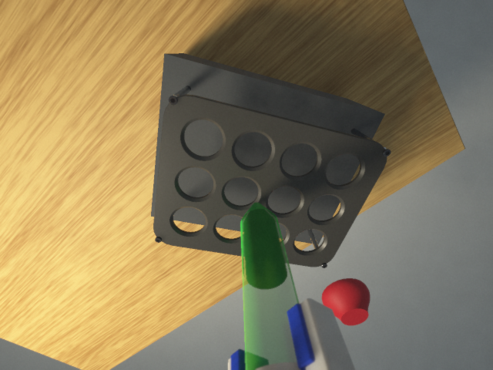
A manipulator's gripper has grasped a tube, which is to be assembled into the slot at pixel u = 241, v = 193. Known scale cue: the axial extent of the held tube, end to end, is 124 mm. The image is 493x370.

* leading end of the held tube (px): [256, 205]
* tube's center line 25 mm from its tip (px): [259, 225]
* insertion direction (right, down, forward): [-0.04, -0.48, 0.88]
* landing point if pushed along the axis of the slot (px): [256, 203]
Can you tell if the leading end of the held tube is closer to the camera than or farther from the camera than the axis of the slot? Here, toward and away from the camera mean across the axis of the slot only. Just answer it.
farther
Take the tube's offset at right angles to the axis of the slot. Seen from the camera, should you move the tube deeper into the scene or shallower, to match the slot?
Shallower
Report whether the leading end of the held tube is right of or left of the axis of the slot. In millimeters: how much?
10.8 mm right
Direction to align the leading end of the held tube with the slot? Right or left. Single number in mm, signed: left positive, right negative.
10.8
